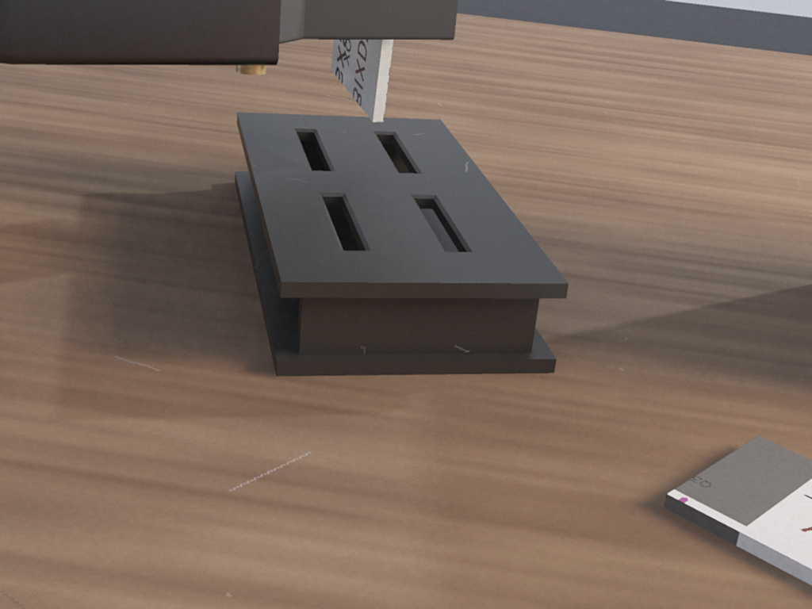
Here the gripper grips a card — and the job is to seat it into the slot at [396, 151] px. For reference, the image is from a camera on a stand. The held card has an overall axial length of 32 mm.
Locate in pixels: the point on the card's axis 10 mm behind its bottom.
(361, 47)
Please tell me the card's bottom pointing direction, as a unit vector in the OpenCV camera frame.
[-0.13, 0.83, 0.55]
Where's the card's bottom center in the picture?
(355, 95)
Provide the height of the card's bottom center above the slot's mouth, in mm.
9.3 mm
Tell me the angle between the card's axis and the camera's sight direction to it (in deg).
66°
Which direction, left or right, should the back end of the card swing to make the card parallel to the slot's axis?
Left
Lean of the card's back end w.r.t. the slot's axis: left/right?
Right
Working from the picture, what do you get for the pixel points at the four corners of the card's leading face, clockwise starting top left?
(330, 70), (340, 70), (383, 122), (372, 123)
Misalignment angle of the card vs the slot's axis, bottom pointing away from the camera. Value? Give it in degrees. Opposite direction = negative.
9
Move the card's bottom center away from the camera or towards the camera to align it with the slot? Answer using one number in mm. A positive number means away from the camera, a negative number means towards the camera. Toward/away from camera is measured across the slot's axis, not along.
-3.9
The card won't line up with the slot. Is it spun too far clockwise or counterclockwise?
It's spun 12° too far counterclockwise.
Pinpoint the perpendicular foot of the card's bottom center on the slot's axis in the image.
(400, 104)
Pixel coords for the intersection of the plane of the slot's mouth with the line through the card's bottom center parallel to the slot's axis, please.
(352, 141)
